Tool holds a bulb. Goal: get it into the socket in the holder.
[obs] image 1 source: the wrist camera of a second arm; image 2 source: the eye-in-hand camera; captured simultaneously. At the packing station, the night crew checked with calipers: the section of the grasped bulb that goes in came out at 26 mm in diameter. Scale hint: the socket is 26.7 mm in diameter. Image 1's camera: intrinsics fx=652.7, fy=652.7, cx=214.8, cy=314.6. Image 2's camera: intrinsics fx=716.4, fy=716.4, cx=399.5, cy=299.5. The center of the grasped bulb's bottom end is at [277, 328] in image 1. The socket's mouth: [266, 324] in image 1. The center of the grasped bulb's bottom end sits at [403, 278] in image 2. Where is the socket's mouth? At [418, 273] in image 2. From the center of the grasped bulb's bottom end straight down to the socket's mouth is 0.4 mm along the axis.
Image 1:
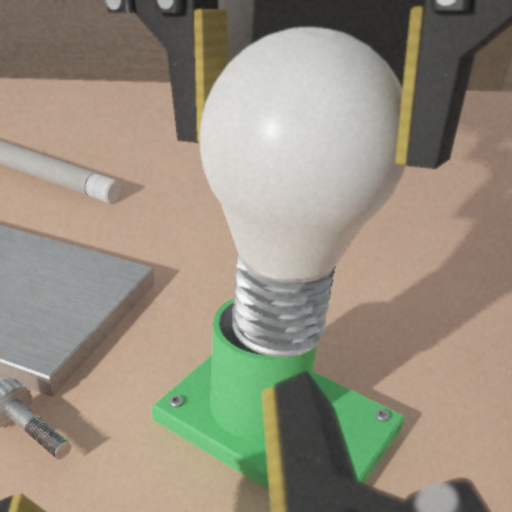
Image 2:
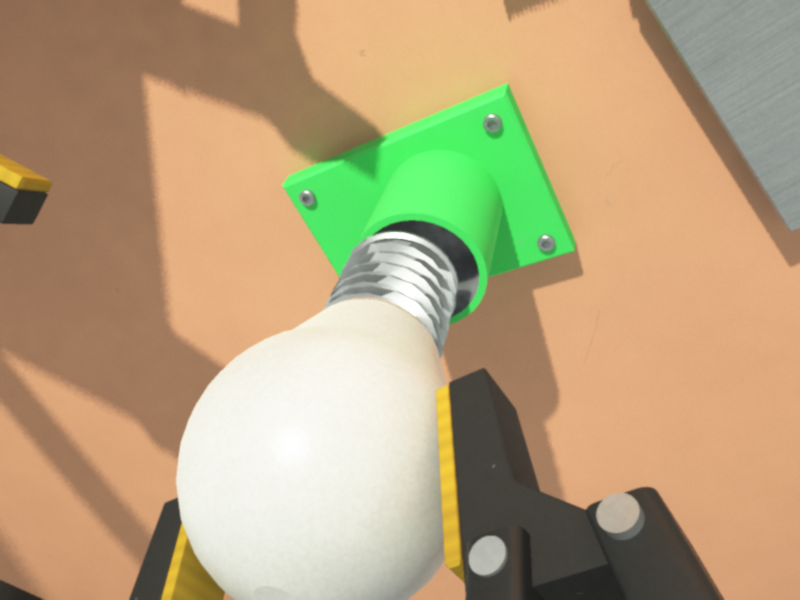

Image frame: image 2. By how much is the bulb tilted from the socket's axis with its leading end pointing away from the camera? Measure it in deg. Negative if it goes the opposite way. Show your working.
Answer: If it were straight, the bulb would be seen about 36° from end-on
It's seen about 37° from end-on
Its back end leans 37 - 36 = 1° away from the camera, so its leading end points towards the camera
So: -1
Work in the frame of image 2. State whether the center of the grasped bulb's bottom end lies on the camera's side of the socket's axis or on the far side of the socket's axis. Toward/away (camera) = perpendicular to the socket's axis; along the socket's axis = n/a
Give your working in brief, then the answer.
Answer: Image 2: leading end at [403, 278], socket at [418, 273]
Image 1: leading end at [277, 328], socket at [266, 324]
Let g be the gap along the axis, d the offset away from image 2's camera, and s the offset to the right in image 2
s ≈ -2.9 mm
In image 2 it looks 2.2 mm out along the axis: 0.58 g + 0.82 d + 0.01 s = 2.2
In image 1 it looks 3.2 mm across the axis (right is positive): 0.96 d - 0.29 s = 3.2
Solving: g = 0.4 mm, d = 2.5 mm
So: Far side
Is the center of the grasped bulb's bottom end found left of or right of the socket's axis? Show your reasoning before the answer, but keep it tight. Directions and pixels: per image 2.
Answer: Leading end at [403, 278], socket at [418, 273]
Gap along the axis ≈ 0.4 mm
Pushed straight in, it lands at [403, 277]
Its miss has a component of 13.0 px left
Scale that way ≈ 4.51 px/mm
Offset = 13.0 / 4.51 = 2.9 mm
So: Left
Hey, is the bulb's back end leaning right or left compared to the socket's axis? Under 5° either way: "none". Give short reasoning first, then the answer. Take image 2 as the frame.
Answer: Leading end at [403, 278]
50 mm back along its center line: [337, 445]
If it were straight, that would be at [340, 442]
The difference has a component of 1.6 px left
At about 5.97 px/mm, that's 1.6 / 5.97 = 0.3 mm
Its back end leans asin(0.3 / 50) = 0° that way
So: none
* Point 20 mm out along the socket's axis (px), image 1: [272, 264]
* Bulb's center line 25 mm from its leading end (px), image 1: [287, 253]
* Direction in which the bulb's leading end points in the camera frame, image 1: [-0.05, 0.79, 0.62]
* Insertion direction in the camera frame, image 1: [-0.03, 0.79, 0.62]
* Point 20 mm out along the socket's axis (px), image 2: [399, 328]
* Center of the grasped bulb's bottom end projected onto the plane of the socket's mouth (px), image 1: [276, 329]
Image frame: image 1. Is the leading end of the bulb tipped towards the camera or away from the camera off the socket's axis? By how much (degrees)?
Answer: 0°
